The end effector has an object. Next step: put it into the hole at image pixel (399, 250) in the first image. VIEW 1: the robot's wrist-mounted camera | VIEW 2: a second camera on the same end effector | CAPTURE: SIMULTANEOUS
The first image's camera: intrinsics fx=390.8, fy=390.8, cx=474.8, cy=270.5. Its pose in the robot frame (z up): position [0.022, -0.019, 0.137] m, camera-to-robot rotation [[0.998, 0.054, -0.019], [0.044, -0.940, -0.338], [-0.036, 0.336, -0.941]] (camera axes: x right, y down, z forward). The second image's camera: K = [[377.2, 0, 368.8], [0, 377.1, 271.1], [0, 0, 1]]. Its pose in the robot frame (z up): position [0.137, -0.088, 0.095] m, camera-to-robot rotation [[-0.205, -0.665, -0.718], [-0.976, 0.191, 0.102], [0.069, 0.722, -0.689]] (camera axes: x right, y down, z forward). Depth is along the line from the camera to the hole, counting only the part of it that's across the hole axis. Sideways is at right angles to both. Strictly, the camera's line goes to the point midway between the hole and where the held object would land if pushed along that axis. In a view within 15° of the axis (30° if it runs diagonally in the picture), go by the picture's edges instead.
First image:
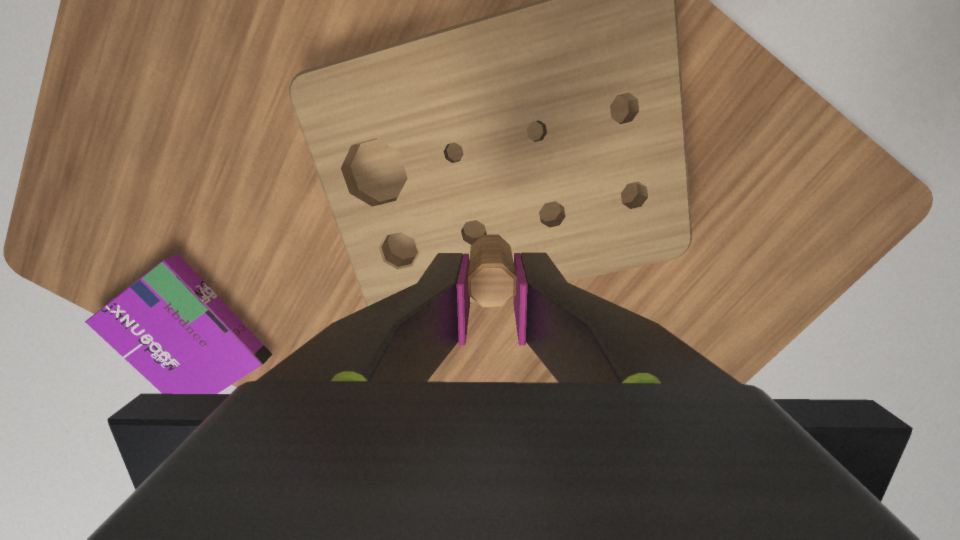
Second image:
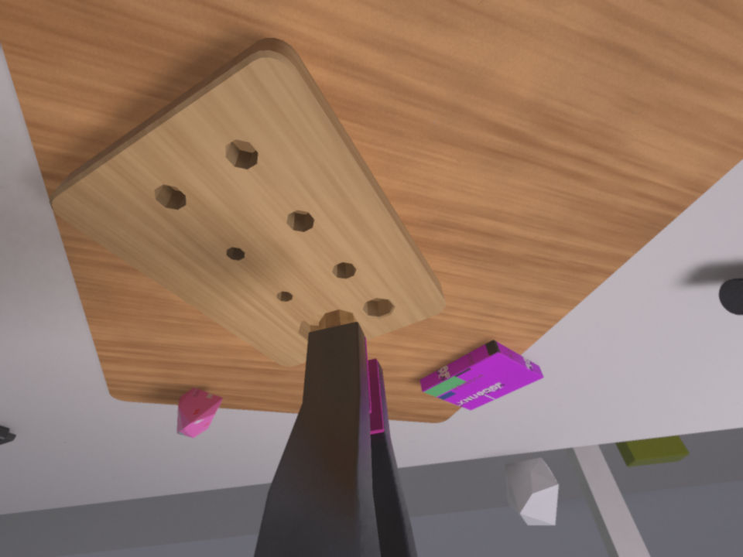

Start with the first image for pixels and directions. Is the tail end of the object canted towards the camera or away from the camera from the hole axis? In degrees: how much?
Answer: away, 3 degrees
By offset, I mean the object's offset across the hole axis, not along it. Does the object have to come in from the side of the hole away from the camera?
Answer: No
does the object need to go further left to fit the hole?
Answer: yes
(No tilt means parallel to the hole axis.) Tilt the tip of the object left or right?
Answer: Right
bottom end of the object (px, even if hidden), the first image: (490, 252)
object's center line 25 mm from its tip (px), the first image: (492, 283)
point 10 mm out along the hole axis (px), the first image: (393, 257)
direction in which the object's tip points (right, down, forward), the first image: [0.02, -0.39, 0.92]
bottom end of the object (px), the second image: (338, 320)
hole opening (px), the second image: (378, 308)
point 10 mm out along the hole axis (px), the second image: (379, 324)
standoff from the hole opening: 32 mm
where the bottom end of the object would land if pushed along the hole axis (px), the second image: (337, 260)
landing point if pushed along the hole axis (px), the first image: (490, 230)
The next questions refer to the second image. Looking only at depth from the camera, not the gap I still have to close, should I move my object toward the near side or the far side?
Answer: Toward the far side.
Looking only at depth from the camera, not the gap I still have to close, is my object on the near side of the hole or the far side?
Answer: It's on the near side.
